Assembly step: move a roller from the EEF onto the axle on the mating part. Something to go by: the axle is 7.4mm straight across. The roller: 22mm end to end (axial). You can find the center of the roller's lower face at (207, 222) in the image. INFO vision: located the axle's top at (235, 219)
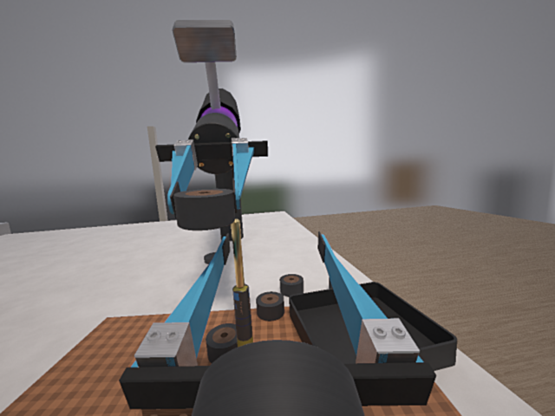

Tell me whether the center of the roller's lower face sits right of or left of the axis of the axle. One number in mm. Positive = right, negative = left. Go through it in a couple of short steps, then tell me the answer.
Lower end at (207, 222), axle at (235, 219)
Gap along the axis ≈ 3.6 mm
Pushed straight on, it lands at (207, 227)
Its miss has a component of 27.9 px left
Scale that way ≈ 1.32 px/mm
Offset = 27.9 / 1.32 = 21.1 mm
=> -21.1
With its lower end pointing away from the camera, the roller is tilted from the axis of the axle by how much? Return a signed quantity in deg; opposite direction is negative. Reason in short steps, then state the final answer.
If it were straight, the roller would be seen about 79° from end-on
It's seen about 75° from end-on
Its back end leans 79 - 75 = 4° closer to the camera, so its lower end points farther from the camera
=> 4
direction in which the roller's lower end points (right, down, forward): [0.02, 0.98, 0.21]
